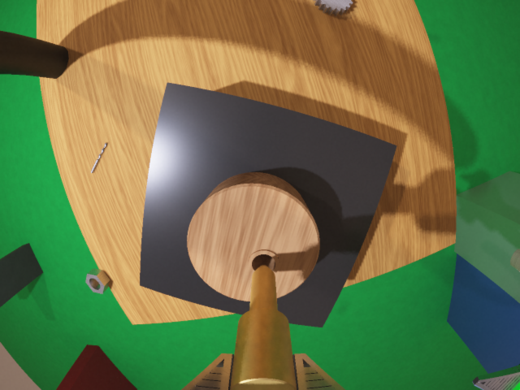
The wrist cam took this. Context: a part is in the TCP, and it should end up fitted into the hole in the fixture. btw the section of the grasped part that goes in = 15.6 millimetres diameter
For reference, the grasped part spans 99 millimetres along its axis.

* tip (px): (263, 270)
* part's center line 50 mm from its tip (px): (263, 318)
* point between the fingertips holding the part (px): (263, 357)
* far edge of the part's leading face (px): (263, 274)
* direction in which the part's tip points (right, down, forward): [0.00, -0.23, 0.97]
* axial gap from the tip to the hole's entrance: 7.6 mm
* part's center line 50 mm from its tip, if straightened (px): (263, 318)
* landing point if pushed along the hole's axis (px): (263, 264)
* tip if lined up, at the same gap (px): (263, 270)
